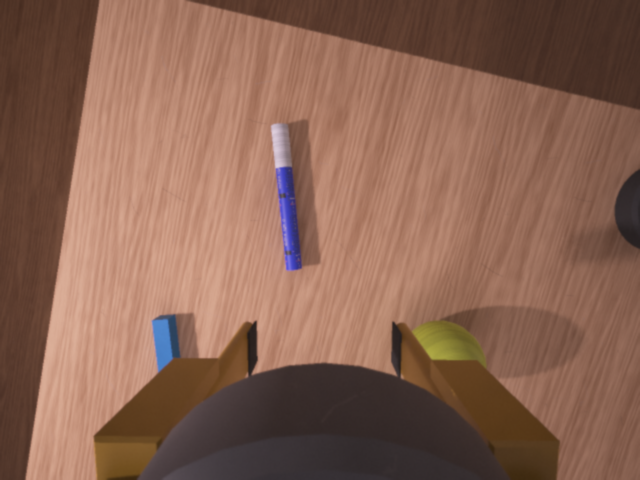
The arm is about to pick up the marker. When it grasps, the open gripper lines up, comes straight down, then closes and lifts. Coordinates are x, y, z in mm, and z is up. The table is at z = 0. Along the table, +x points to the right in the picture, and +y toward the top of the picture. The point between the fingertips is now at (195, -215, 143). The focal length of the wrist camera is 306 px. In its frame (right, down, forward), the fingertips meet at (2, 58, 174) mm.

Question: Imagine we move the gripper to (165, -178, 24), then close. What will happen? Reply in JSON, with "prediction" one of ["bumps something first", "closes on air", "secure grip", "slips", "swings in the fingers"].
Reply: {"prediction": "closes on air"}
